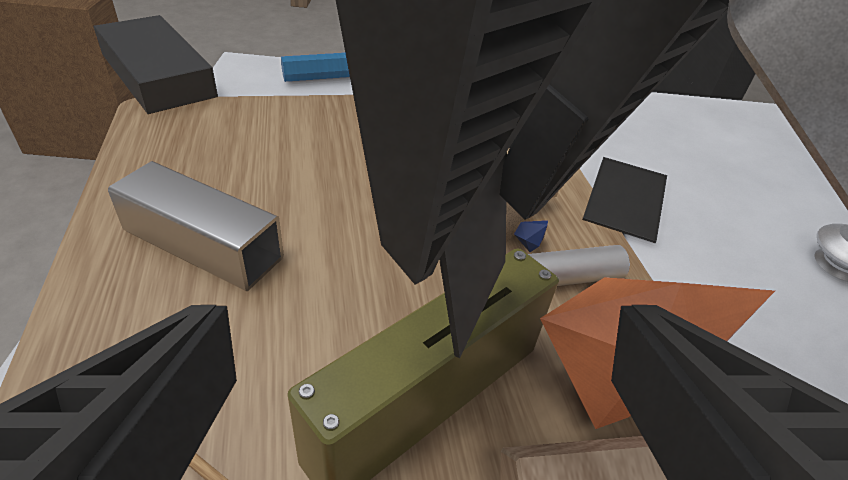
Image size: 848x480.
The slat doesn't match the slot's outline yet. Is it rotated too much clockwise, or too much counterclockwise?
It's rotated too much counterclockwise.

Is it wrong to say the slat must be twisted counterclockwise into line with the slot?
Yes

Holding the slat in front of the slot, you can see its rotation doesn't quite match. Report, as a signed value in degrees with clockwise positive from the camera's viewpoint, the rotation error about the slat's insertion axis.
-22 degrees

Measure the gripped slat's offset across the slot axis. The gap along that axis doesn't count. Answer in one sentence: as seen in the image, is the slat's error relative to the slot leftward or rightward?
Its error is rightward.

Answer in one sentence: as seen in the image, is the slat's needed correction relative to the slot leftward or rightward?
Its needed correction is leftward.

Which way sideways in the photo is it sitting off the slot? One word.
right

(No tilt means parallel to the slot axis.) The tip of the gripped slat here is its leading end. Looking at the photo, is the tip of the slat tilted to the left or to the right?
To the right.

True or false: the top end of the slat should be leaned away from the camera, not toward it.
True

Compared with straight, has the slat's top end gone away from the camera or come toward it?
Toward

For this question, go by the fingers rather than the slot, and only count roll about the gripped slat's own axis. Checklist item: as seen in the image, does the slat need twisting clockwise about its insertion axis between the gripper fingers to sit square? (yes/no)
Yes

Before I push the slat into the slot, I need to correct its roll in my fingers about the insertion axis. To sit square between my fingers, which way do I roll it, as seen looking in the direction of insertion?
Clockwise
